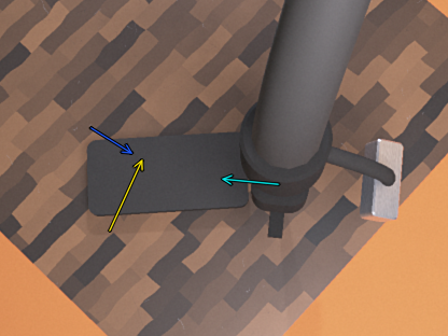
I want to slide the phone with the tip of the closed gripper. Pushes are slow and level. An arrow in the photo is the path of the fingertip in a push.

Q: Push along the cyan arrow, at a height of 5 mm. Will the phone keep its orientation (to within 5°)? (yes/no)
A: yes

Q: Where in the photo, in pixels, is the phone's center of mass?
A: (167, 173)

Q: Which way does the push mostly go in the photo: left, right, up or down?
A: left
